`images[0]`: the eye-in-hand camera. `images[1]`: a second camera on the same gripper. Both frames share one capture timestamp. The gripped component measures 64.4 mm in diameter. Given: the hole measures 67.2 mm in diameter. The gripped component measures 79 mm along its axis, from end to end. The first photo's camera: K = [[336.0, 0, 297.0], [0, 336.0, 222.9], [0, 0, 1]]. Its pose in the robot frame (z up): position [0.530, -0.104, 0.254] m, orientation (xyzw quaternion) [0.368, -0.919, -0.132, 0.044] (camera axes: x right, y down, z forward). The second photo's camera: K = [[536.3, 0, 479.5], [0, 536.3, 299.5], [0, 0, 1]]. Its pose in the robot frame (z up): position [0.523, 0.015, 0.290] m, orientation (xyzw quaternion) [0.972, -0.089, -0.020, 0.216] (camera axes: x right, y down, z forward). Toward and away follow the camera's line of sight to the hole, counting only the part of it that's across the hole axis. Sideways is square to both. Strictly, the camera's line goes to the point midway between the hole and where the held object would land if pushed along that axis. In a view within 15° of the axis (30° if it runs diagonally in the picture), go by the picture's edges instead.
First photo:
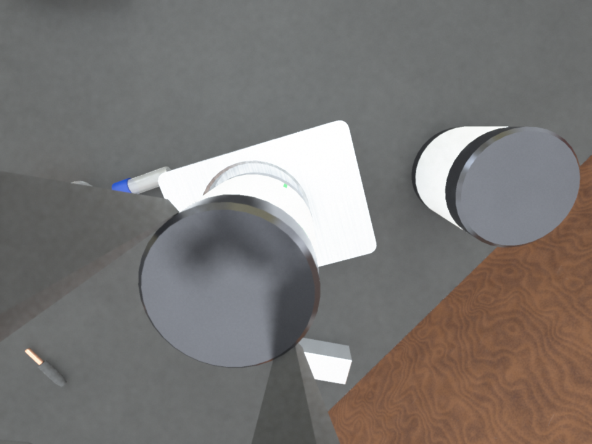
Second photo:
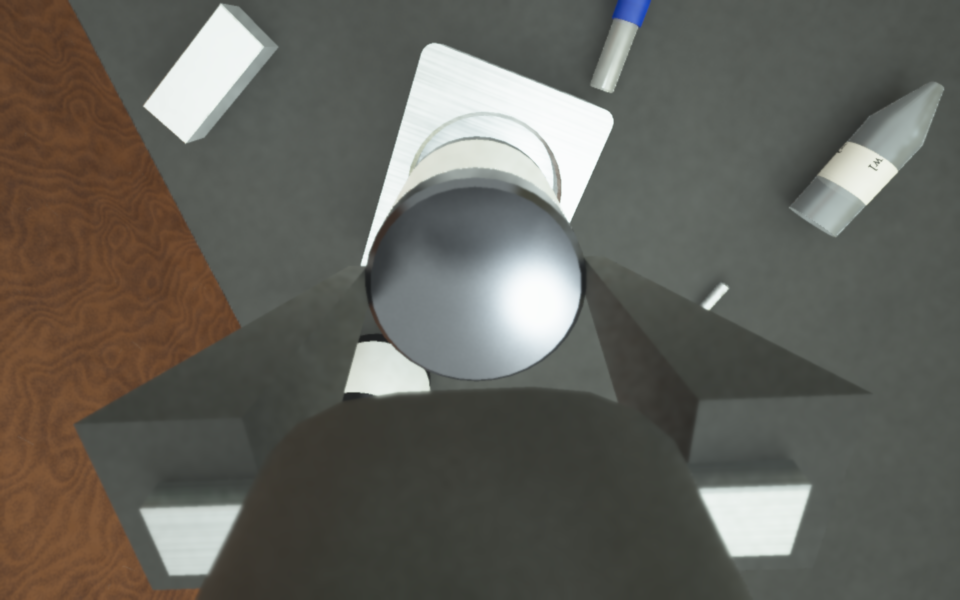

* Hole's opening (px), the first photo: [255, 216]
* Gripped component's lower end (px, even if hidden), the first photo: [257, 227]
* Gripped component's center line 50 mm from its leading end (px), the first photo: [242, 261]
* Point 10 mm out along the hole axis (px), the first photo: [252, 220]
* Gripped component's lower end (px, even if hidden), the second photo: [477, 214]
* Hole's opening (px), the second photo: [484, 193]
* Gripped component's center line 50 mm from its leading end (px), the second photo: [476, 255]
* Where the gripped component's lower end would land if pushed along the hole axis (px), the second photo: [477, 200]
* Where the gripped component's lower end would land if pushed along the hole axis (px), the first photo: [262, 217]
